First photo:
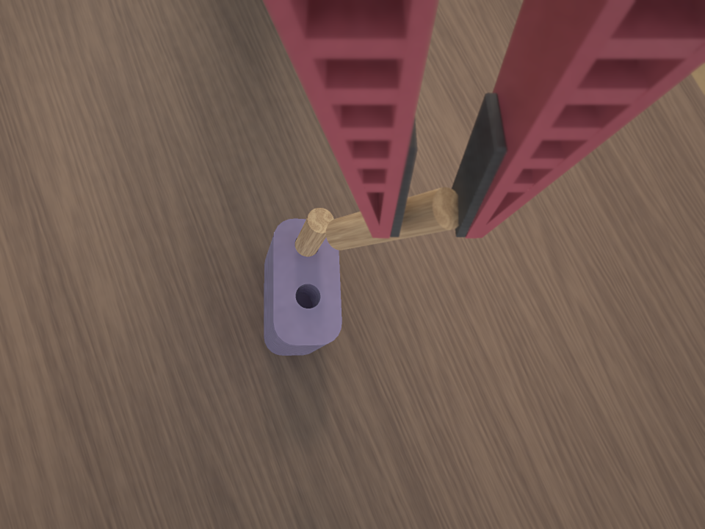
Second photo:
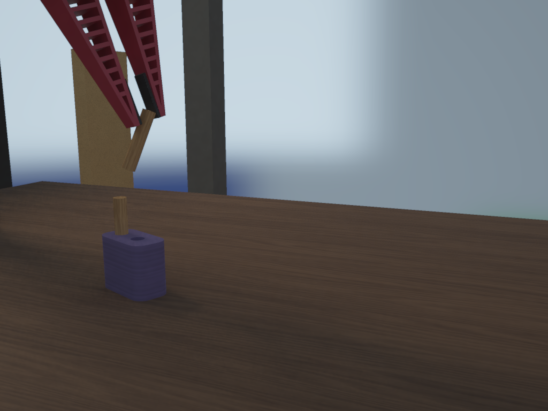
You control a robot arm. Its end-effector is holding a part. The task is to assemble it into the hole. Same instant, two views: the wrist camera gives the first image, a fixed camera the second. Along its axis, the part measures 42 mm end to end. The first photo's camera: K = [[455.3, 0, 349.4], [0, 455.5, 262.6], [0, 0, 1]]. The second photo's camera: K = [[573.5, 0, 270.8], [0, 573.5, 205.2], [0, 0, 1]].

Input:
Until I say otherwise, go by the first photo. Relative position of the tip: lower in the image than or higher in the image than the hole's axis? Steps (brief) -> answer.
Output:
Tip at x=339, y=234, hole at x=308, y=296
Gap along the axis ≈ 46.4 mm
Pushed straight in, it lands at x=309, y=276
Its miss has a component of 20.2 px toward the top of the picture
Scale that way ≈ 2.57 px/mm
Offset = 20.2 / 2.57 = 7.9 mm
=> Higher
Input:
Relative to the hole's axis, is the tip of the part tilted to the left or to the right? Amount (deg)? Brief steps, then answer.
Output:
Tip at x=339, y=234
30 mm back along its center line: x=410, y=217
If it were straight, that would be at x=372, y=189
The difference has a component of 41.5 px to the right
At about 4.11 px/mm, that's 41.5 / 4.11 = 10.1 mm
Its upper end leans asin(10.1 / 30) = 20° that way, so its tip points to the left
=> 20 degrees left
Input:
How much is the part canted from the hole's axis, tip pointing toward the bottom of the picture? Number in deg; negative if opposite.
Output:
-9
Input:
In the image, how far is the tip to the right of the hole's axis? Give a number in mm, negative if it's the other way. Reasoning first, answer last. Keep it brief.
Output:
Tip at x=339, y=234, hole at x=308, y=296
Gap along the axis ≈ 46.4 mm
Pushed straight in, it lands at x=309, y=276
Its miss has a component of 0.6 px to the right
Scale that way ≈ 2.61 px/mm
Offset = 0.6 / 2.61 = 0.2 mm
=> 0.2
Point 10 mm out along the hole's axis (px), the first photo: x=313, y=290
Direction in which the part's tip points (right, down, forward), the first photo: [-0.57, 0.08, 0.82]
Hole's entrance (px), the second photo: x=137, y=238
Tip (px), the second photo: x=128, y=169
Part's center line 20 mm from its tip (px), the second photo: x=138, y=141
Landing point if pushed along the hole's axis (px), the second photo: x=132, y=236
